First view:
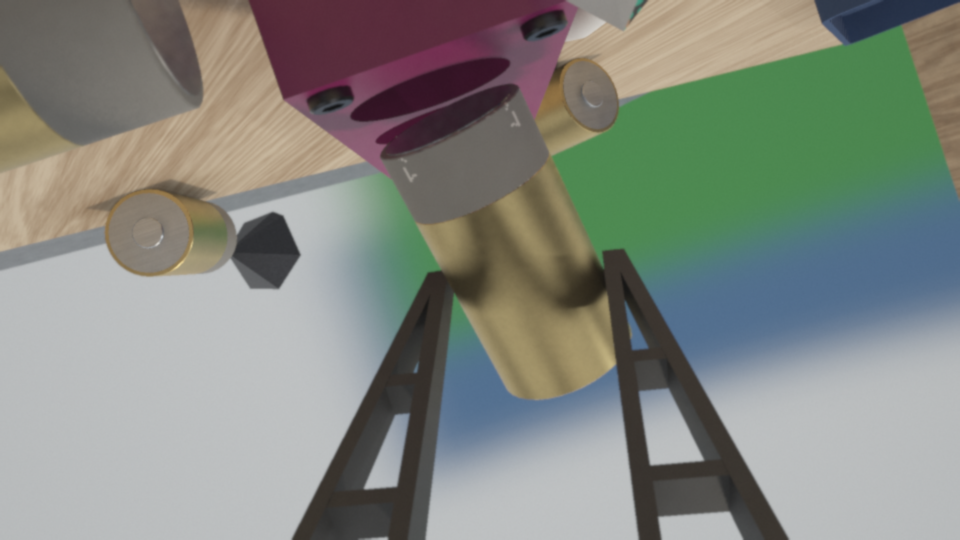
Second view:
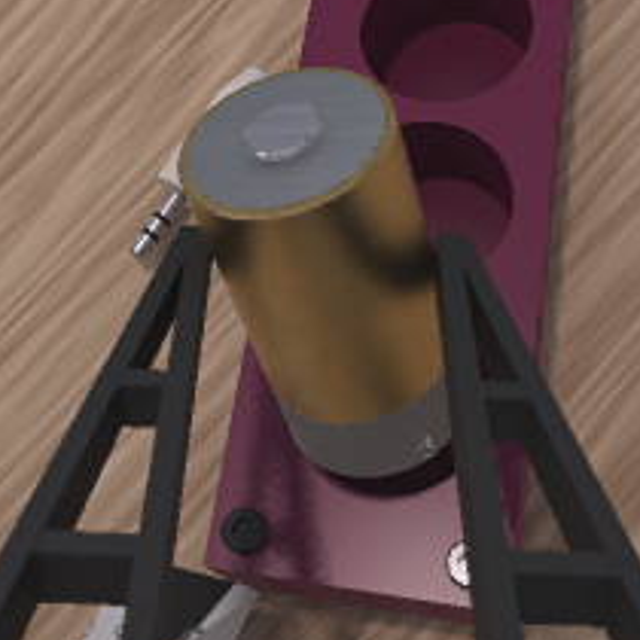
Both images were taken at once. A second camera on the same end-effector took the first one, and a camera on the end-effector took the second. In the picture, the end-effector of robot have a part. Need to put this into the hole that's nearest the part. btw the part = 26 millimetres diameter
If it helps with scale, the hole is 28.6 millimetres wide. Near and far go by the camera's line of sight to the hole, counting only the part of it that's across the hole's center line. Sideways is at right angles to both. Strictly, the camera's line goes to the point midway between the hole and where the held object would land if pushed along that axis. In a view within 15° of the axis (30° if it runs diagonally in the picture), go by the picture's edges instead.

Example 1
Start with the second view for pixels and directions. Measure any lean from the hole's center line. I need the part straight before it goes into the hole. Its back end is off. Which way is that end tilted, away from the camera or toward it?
Away from the camera.
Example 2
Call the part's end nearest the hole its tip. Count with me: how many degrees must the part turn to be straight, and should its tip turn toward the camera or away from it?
21 degrees, away from the camera.
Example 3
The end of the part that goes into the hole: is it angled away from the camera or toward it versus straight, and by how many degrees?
Toward the camera, 21°
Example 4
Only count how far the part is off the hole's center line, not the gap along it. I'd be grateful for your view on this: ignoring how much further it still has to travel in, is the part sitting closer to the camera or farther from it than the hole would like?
closer
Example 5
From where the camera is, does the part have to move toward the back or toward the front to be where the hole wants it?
back
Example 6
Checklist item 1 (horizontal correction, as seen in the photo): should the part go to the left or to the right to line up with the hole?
Right
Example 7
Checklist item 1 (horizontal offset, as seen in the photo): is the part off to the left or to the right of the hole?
Left
